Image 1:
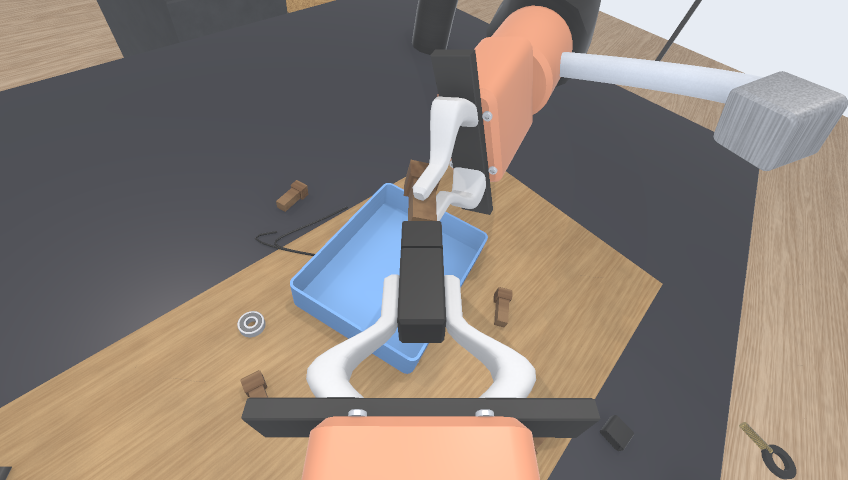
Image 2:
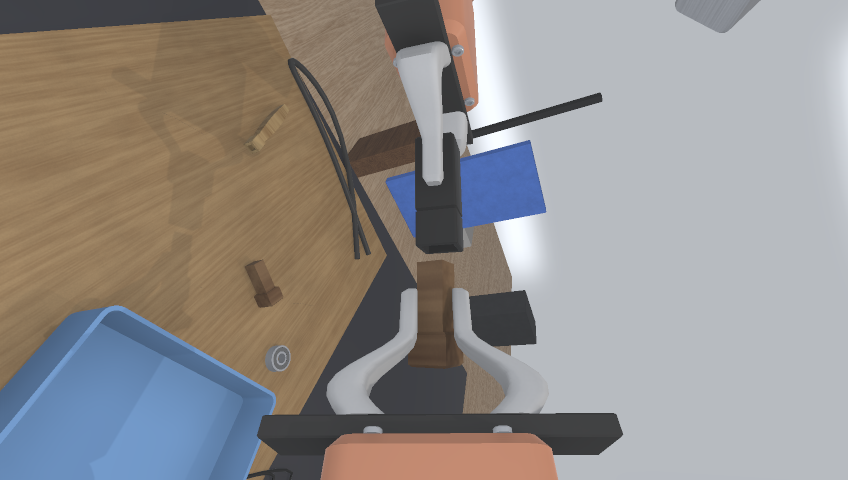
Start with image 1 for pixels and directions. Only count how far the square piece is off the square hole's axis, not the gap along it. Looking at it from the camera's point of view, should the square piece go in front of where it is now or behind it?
front
